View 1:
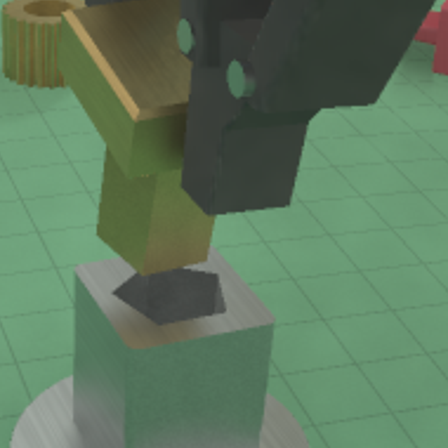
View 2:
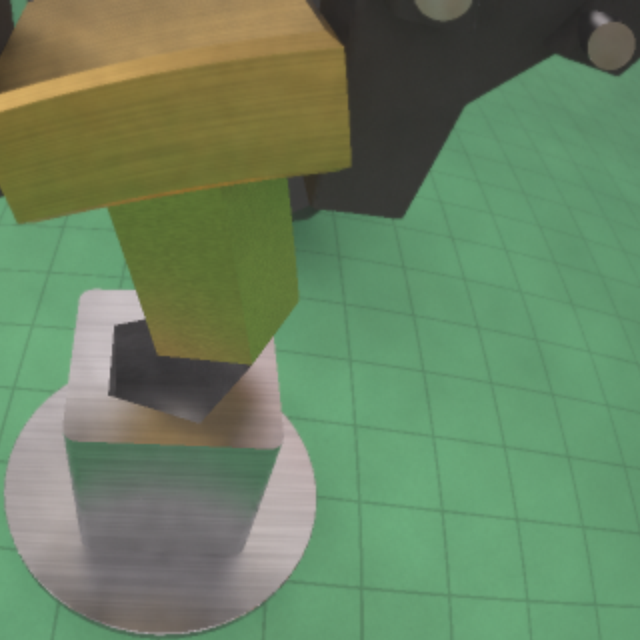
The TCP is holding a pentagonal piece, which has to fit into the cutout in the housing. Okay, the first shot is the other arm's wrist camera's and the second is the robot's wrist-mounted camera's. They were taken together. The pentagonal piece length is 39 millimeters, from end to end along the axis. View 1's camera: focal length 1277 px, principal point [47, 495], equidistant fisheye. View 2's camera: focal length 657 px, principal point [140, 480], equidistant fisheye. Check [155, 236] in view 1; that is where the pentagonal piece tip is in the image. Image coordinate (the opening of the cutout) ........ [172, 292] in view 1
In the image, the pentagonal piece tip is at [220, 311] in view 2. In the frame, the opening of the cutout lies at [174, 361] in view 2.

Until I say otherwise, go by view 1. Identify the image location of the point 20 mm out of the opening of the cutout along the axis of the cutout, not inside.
[178, 186]
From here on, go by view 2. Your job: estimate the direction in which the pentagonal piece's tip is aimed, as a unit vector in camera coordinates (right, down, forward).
[0.24, 0.51, 0.83]
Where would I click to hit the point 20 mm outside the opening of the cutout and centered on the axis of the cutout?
[183, 244]
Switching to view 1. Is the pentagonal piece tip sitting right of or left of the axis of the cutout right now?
left
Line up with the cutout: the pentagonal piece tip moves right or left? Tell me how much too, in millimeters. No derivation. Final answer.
right, 3.5 mm
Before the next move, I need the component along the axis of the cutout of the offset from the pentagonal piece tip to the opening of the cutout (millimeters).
8.3 mm
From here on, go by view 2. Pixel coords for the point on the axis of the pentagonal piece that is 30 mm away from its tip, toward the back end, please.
[169, 94]
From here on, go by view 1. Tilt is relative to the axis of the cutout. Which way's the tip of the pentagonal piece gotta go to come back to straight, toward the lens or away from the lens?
Toward
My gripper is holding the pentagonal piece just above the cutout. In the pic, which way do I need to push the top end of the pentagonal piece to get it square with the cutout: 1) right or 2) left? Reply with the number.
2
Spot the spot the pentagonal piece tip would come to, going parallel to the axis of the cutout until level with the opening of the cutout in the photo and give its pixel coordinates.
[153, 278]
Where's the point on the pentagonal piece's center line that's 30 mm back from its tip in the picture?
[177, 93]
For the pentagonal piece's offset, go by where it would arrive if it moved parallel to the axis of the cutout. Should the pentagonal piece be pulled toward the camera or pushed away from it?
pulled
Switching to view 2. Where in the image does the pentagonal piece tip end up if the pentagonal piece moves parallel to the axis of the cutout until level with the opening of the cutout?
[213, 354]
